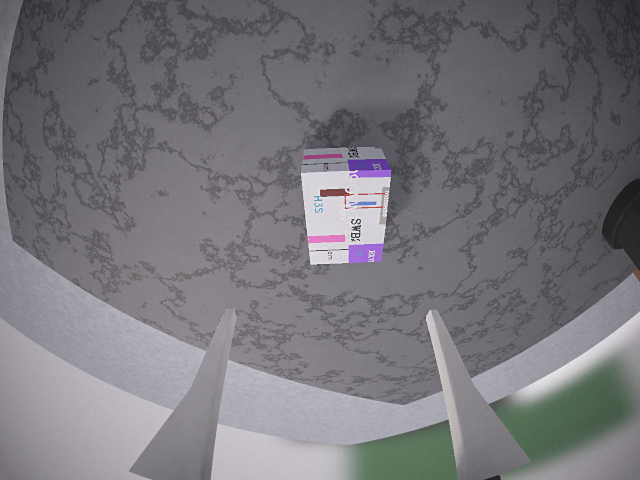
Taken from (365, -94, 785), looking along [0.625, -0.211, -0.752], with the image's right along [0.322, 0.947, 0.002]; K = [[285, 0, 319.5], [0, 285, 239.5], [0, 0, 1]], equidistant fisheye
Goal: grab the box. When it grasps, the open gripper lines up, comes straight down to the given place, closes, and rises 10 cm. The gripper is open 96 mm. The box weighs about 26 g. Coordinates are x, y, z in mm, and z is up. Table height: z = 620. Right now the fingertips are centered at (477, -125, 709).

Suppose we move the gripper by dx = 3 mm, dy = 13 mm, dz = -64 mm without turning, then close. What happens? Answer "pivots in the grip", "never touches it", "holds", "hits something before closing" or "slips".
holds
